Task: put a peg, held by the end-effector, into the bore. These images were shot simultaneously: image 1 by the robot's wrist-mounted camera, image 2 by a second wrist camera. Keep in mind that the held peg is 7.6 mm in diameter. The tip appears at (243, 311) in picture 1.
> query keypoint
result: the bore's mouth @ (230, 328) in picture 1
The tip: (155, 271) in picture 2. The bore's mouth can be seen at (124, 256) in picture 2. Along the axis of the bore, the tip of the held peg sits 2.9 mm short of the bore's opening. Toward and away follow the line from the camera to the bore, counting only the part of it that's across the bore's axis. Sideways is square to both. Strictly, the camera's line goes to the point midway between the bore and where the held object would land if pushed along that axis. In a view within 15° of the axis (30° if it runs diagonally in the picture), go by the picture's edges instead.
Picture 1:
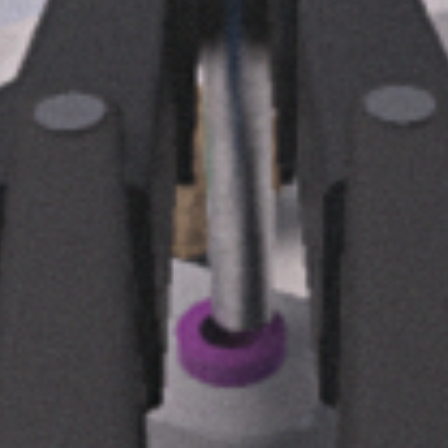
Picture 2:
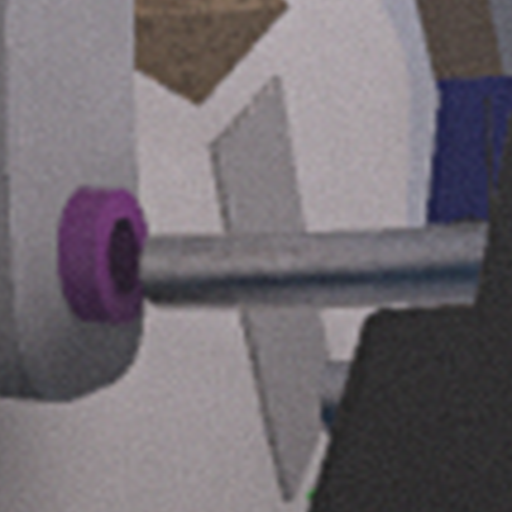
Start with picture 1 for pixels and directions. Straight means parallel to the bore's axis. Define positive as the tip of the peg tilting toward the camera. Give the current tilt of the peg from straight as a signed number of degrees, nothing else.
2
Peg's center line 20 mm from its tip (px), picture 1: (238, 174)
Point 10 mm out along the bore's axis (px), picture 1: (229, 266)
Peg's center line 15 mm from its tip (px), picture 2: (308, 270)
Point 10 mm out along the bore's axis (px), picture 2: (223, 260)
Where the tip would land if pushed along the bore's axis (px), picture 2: (128, 270)
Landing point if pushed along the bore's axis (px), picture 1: (243, 328)
